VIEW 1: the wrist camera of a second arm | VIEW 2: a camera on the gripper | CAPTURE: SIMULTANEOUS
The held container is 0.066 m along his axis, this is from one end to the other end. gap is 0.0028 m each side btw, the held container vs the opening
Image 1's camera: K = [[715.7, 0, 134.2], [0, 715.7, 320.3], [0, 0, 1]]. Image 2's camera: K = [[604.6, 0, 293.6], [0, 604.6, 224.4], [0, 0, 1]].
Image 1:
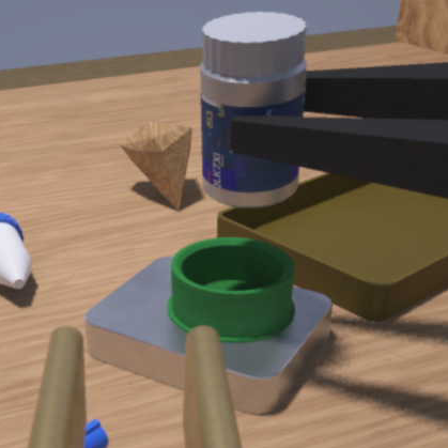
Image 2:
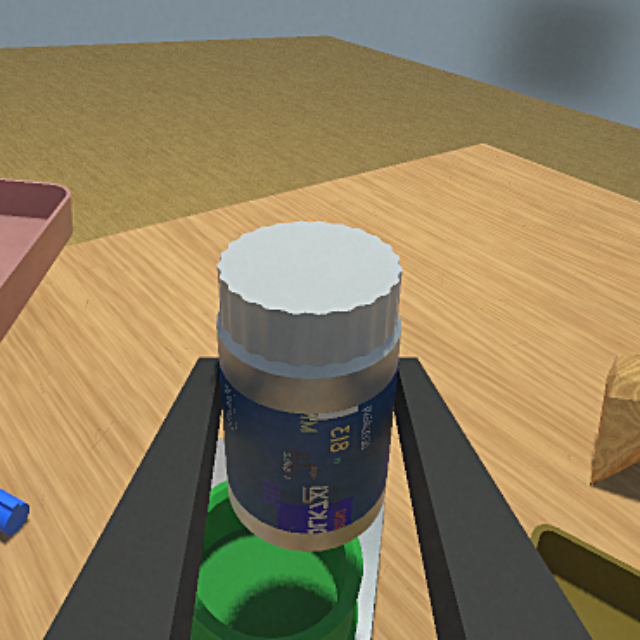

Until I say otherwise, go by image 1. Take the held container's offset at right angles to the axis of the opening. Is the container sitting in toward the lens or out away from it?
out
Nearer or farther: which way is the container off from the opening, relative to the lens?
Farther
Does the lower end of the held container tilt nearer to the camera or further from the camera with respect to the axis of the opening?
further
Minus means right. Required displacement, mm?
5.9 mm
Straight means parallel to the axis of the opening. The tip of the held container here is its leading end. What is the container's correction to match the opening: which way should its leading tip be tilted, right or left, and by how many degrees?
Left, 2 degrees
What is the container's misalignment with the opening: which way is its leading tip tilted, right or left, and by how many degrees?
Right, 2 degrees
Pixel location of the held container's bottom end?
(249, 187)
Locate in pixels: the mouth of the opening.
(232, 263)
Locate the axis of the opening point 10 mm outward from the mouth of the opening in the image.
(233, 243)
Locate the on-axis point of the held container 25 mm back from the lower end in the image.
(251, 131)
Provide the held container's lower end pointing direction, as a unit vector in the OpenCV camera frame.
[0.08, 0.79, 0.61]
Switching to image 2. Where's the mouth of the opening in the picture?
(269, 550)
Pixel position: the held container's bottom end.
(306, 484)
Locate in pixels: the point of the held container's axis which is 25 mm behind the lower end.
(307, 410)
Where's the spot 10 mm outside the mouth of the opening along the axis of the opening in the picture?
(272, 527)
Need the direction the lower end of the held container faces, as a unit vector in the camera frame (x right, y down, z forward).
[0.00, 0.89, 0.45]
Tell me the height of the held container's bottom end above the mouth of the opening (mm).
33.9
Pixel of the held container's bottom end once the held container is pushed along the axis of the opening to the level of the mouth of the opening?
(292, 567)
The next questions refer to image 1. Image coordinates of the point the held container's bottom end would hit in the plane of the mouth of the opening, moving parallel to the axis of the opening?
(245, 258)
